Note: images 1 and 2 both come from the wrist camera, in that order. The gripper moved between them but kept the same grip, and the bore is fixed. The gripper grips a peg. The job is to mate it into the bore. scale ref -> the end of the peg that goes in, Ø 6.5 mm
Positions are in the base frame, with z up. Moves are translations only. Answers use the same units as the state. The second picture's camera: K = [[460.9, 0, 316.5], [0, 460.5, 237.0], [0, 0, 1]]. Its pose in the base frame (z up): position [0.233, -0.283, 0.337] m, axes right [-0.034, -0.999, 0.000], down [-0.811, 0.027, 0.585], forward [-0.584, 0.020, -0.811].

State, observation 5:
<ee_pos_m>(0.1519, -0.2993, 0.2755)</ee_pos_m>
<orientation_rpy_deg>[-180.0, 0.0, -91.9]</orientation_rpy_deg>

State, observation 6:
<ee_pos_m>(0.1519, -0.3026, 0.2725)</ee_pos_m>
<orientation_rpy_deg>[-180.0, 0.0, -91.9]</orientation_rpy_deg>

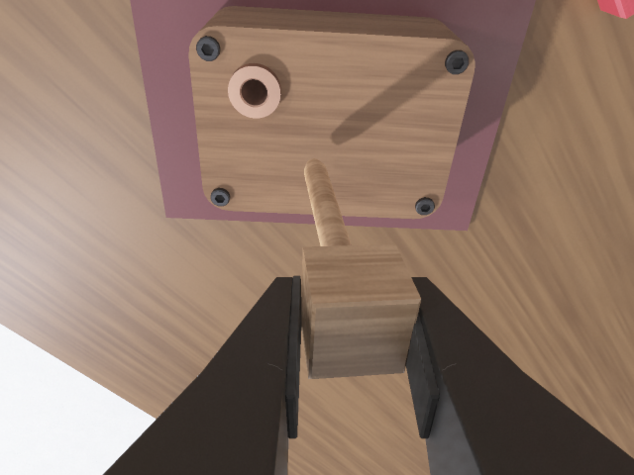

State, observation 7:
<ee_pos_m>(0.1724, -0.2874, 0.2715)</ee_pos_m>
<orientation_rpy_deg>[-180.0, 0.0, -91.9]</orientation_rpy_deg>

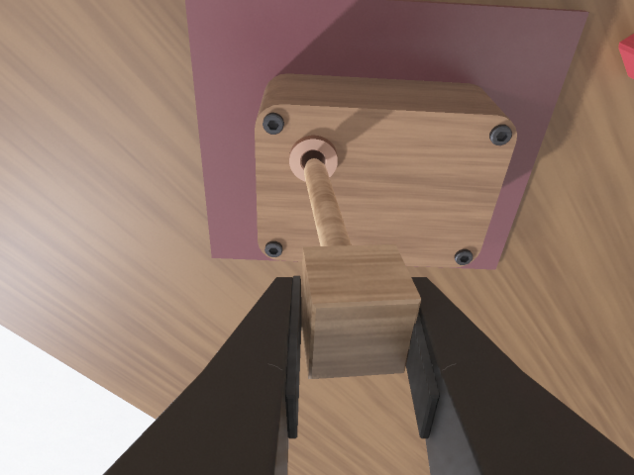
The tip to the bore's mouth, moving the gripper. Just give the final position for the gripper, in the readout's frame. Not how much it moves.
(0.1723, -0.2873, 0.2688)

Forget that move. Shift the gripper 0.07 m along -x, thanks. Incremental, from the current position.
(-0.0700, 0.0000, 0.0000)
